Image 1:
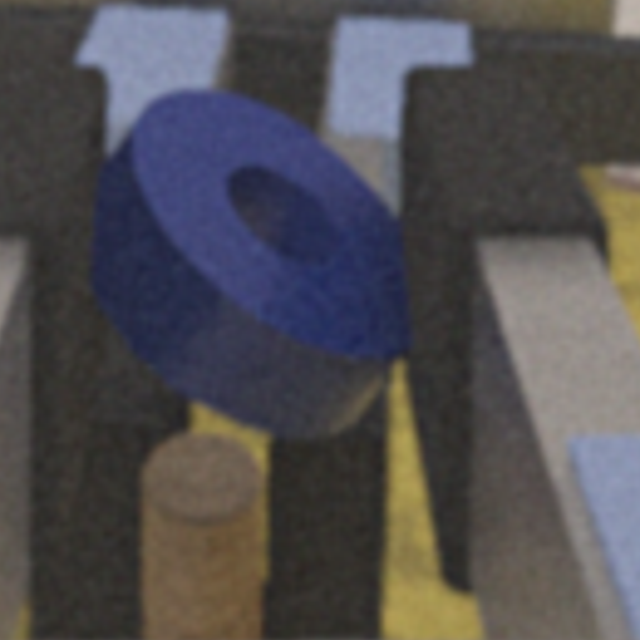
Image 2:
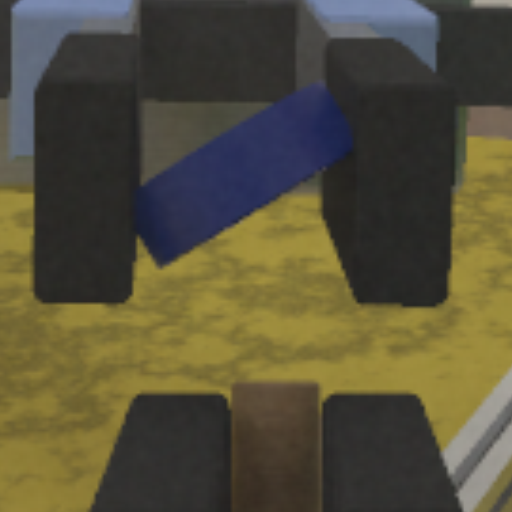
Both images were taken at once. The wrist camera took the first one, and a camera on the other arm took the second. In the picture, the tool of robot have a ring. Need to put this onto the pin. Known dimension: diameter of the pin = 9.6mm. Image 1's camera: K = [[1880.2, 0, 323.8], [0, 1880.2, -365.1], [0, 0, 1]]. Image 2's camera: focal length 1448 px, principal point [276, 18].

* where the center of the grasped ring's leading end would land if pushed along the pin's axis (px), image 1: [222, 478]
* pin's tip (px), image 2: [276, 380]
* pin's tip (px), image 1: [202, 473]
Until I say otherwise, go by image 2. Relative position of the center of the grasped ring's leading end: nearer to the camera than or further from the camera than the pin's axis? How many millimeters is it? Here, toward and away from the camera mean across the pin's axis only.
further, 0.4 mm
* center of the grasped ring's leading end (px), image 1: [223, 295]
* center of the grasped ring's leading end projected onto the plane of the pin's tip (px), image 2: [261, 380]
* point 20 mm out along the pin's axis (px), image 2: [276, 193]
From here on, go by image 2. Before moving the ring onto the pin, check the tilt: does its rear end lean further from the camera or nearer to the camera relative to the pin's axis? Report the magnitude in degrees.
nearer, 6 degrees
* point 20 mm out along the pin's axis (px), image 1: [202, 274]
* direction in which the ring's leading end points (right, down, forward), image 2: [0.52, 0.85, -0.11]
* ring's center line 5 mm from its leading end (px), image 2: [238, 169]
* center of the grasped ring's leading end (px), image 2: [261, 208]
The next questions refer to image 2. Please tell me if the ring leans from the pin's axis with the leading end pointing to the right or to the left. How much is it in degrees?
right, 31 degrees
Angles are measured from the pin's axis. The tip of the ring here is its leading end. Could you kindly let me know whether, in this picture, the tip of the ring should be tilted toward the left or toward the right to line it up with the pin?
The tip should be tilted toward the left.
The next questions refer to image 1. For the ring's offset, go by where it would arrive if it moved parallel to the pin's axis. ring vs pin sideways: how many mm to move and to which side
1.6 mm, left
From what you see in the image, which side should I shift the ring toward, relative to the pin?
The left
